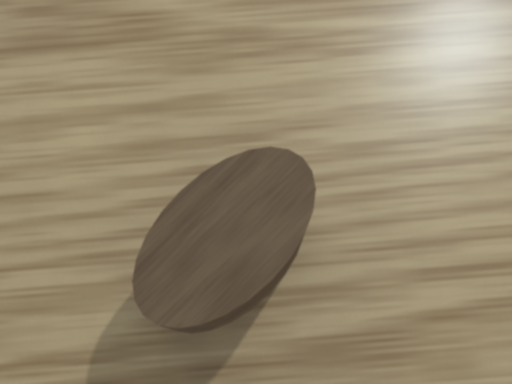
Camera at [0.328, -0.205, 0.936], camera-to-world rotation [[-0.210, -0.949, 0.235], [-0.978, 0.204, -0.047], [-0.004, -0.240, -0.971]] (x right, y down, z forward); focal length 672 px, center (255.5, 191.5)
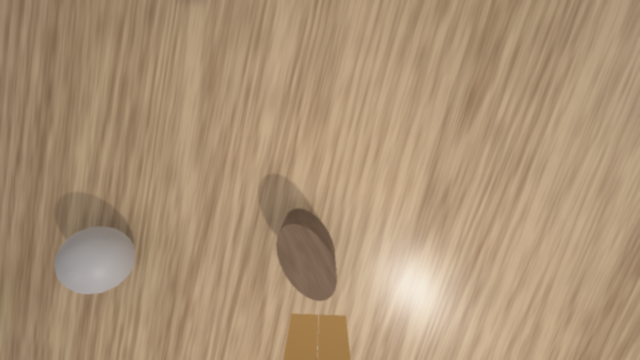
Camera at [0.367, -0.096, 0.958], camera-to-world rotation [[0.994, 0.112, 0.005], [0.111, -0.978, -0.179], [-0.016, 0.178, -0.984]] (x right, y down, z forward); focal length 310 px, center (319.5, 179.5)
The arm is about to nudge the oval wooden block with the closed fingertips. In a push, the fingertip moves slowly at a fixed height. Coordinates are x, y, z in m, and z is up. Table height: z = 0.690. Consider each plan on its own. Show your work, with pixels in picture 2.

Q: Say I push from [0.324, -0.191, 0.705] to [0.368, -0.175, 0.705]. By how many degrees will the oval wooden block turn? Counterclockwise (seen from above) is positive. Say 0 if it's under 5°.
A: Center of mass: [308, 251]
Path: [262, 230] to [314, 218]
Looking along the push, its line passes 0.025 m left of the center of mass.
Pushing on the left turns it clockwise.
Answer: -47

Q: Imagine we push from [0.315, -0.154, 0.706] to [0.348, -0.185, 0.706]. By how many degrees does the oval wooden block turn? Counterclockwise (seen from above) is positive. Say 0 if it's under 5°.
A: Center of mass: [308, 251]
Path: [255, 187] to [289, 227]
The line of the push goes through the center of mass.
That leaves almost no lever to turn it.
Answer: 0

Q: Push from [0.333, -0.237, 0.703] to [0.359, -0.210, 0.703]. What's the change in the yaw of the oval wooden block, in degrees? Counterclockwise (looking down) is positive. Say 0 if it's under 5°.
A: Center of mass: [308, 251]
Path: [268, 280] to [299, 255]
The line of the push goes through the center of mass.
That leaves almost no lever to turn it.
Answer: 0
